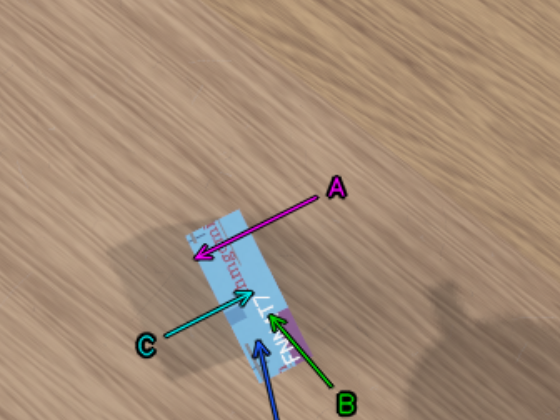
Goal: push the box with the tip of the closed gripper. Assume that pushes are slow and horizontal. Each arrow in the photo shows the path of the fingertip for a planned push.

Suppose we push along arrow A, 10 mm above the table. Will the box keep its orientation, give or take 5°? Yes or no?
No

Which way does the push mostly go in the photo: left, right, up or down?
left

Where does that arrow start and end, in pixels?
From (316, 197) to (196, 257)
